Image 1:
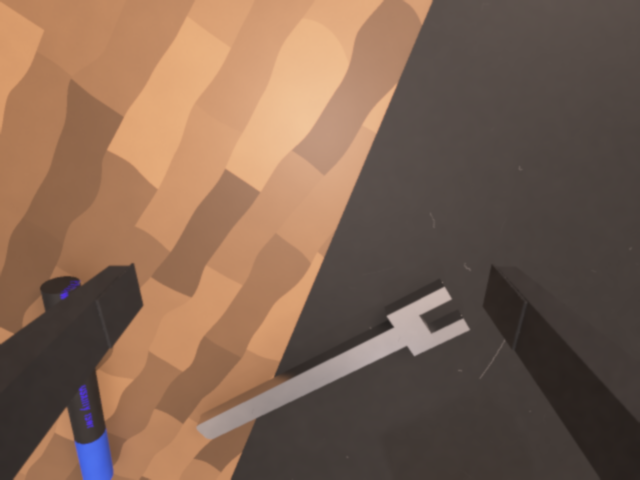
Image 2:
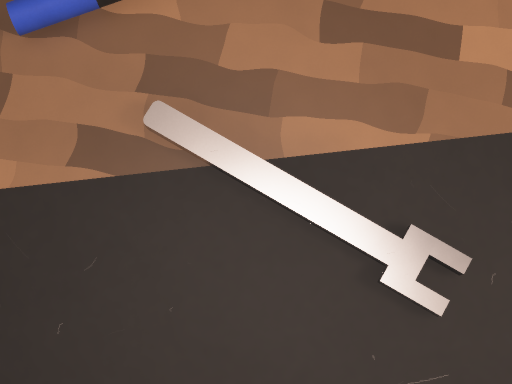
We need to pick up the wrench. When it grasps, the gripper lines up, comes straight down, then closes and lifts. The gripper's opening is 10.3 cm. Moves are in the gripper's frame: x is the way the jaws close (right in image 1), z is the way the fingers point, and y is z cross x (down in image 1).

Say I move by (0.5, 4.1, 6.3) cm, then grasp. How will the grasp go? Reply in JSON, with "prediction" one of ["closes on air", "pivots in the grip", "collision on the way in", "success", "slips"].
{"prediction": "collision on the way in"}

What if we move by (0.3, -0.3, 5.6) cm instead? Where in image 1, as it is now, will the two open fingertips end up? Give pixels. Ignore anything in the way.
(202, 211) and (443, 212)

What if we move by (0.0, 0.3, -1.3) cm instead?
(120, 318) and (504, 319)
